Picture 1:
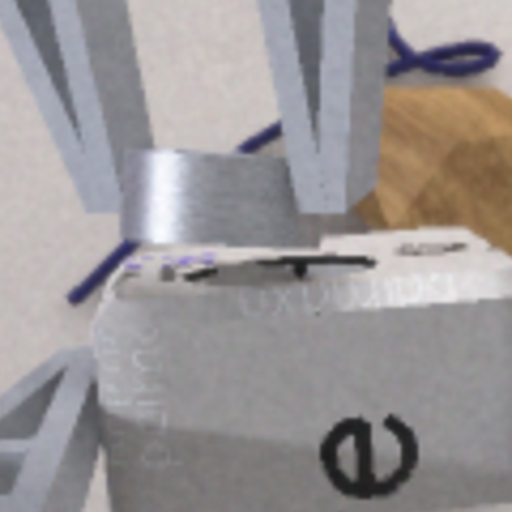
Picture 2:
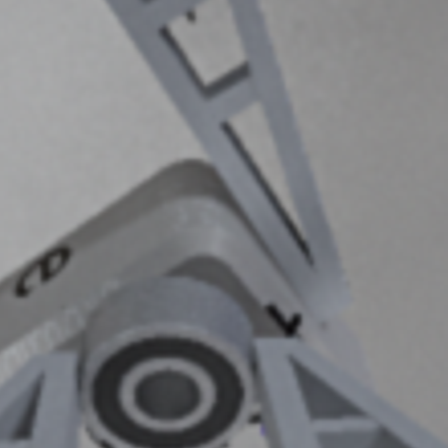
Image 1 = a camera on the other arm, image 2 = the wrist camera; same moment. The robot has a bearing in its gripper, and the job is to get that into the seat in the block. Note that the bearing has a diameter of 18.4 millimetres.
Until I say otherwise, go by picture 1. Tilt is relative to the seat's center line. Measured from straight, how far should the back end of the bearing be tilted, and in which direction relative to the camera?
6°, toward the camera

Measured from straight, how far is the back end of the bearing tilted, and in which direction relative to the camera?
6°, away from the camera

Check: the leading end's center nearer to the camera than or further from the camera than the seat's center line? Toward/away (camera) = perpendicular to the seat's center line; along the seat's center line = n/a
nearer

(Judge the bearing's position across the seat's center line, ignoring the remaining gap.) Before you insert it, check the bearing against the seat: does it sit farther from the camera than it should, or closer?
Closer

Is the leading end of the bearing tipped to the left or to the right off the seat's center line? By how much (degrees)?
left, 8°

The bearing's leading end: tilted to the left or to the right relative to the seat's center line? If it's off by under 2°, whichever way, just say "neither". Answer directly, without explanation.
left
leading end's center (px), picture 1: (220, 244)
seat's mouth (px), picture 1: (281, 269)
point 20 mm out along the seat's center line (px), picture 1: (264, 60)
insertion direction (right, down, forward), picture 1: [0.08, 0.99, 0.10]
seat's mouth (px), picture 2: (160, 396)
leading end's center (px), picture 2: (167, 345)
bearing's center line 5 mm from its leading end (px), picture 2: (167, 375)
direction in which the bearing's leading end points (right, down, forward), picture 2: [-0.01, -0.54, 0.84]
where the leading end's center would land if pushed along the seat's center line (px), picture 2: (166, 327)
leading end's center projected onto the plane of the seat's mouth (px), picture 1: (223, 284)

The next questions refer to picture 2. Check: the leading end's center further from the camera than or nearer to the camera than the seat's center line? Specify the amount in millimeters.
nearer, 8.6 mm

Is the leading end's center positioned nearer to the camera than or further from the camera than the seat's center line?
nearer
